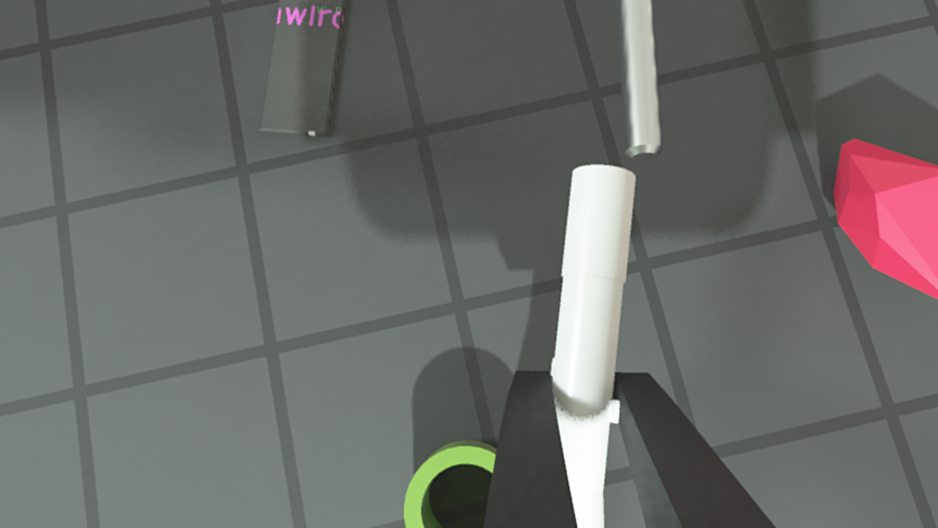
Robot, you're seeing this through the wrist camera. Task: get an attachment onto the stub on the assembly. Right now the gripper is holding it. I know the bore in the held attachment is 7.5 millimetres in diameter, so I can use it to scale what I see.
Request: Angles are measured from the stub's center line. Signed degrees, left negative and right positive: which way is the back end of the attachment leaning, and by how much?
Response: -8°
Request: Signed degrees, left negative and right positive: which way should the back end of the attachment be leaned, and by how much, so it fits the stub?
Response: +8°
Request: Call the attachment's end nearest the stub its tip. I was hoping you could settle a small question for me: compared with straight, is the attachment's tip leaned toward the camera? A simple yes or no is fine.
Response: Yes
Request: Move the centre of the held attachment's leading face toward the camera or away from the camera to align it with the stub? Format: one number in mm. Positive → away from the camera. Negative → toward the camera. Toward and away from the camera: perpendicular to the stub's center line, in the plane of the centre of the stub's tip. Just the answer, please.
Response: -3.8
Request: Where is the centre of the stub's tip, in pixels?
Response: (644, 156)
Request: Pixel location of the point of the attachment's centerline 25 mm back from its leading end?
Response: (591, 297)
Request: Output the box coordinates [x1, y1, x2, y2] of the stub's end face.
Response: [631, 152, 656, 161]
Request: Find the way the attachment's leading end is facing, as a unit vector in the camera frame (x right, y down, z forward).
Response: [0.12, -0.99, 0.12]
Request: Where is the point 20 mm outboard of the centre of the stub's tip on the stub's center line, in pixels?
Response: (650, 258)
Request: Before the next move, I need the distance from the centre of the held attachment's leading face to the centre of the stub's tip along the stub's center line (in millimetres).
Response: 1.4
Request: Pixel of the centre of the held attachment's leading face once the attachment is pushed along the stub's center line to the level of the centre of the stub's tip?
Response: (603, 166)
